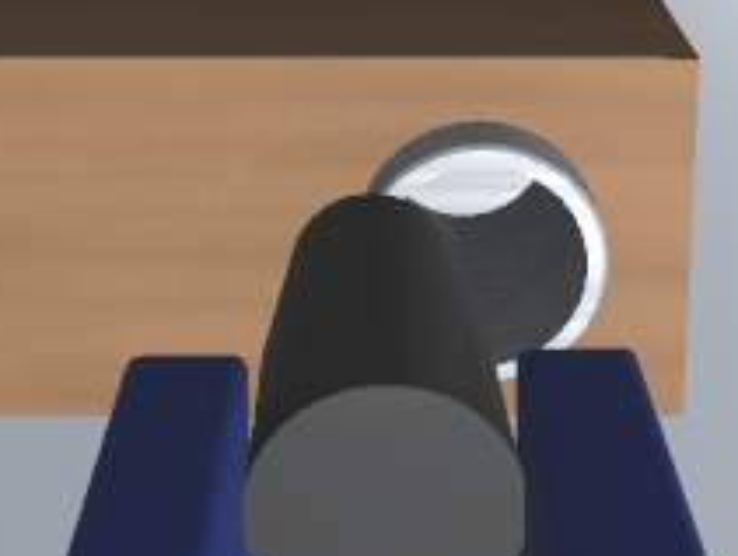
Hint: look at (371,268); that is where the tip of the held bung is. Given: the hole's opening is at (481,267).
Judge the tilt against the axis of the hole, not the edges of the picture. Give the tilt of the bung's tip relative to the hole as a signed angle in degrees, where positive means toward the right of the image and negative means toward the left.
-2°
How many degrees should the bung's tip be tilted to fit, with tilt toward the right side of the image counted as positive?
2°
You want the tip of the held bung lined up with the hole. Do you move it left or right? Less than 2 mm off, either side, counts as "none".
right
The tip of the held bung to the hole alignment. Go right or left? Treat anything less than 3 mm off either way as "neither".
right
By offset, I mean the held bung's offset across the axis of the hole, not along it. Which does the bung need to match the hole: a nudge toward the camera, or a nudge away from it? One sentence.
It needs a nudge away from the camera.
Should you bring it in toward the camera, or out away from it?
Out away from it
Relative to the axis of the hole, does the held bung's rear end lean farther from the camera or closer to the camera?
farther
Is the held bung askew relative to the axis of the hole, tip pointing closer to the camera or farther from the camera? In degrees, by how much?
3° closer
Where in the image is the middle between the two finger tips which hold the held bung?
(383,447)
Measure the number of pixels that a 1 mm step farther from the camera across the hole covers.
11.1
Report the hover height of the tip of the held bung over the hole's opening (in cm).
0.2
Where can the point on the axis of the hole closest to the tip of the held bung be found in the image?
(482,275)
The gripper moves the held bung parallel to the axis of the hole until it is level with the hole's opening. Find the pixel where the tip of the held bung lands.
(371,260)
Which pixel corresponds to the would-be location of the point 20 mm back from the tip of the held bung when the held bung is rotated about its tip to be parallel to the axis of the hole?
(368,364)
